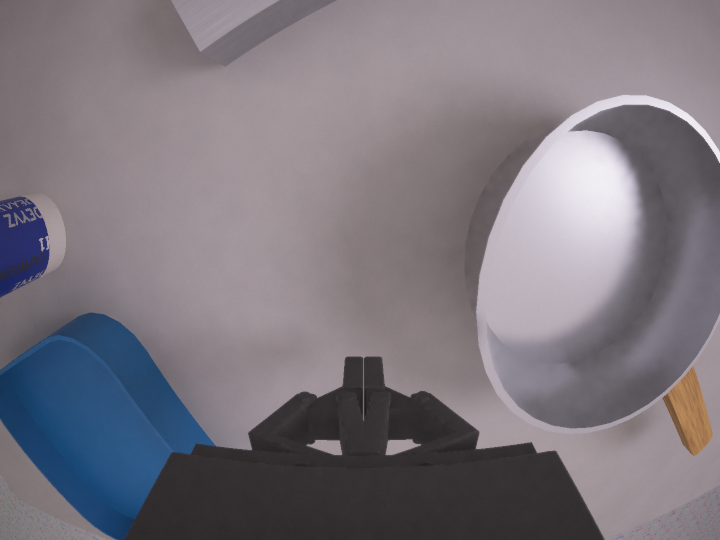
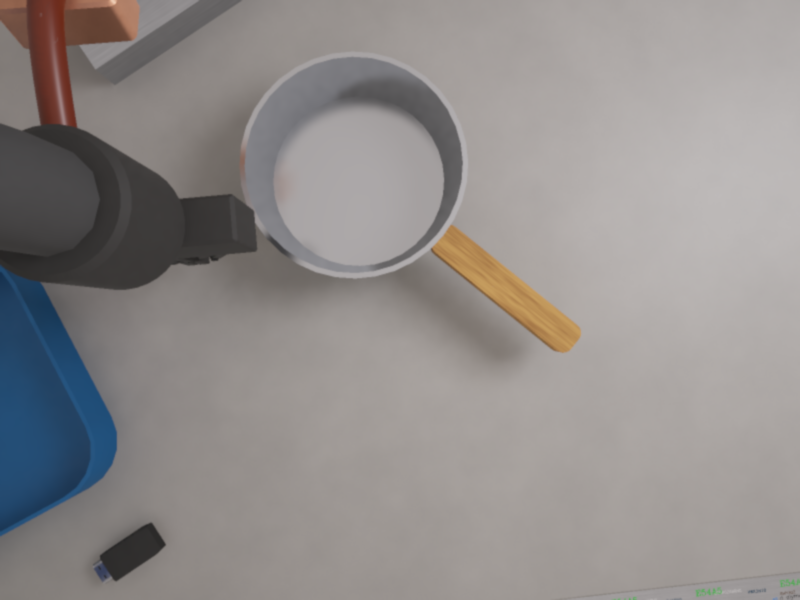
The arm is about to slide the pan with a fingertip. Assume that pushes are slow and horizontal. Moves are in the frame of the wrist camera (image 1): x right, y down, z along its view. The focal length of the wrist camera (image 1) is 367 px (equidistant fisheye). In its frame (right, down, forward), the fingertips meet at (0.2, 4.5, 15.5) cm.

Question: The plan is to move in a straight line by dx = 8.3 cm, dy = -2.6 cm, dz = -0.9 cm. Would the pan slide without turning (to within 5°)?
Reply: Yes

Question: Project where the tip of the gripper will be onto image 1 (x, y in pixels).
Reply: (552, 313)
